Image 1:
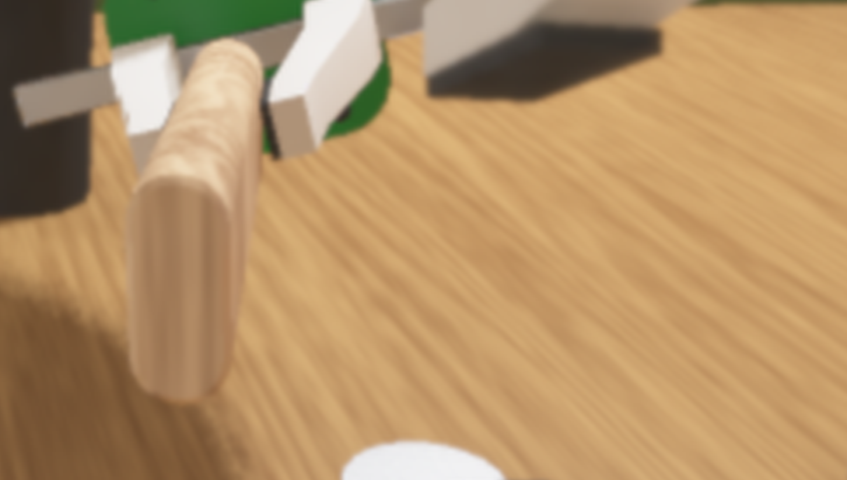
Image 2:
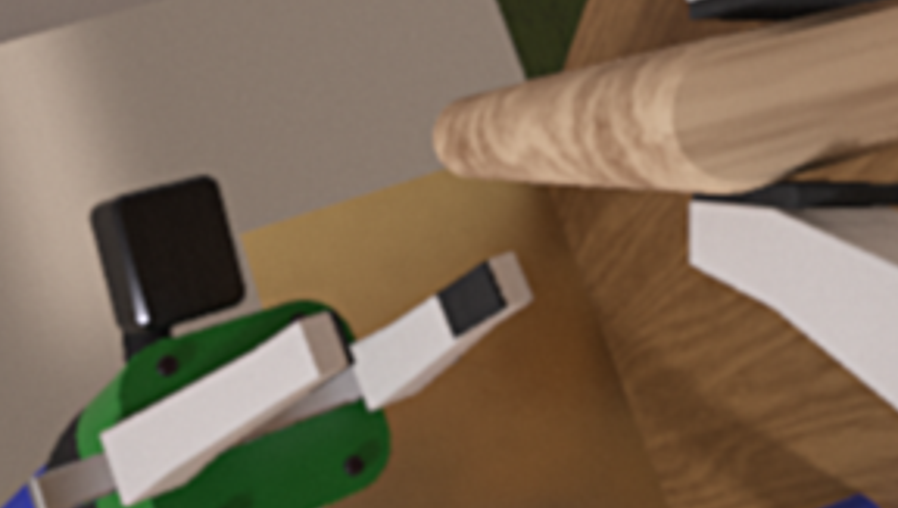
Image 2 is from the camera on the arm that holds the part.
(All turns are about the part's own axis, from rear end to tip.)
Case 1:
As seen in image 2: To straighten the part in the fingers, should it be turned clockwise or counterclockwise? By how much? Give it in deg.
14° clockwise

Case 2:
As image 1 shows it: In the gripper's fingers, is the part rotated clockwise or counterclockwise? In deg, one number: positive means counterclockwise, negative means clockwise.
-14

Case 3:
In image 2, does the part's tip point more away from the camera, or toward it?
Away

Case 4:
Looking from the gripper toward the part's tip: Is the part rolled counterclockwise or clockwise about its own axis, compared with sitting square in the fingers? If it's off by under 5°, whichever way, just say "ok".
Counterclockwise
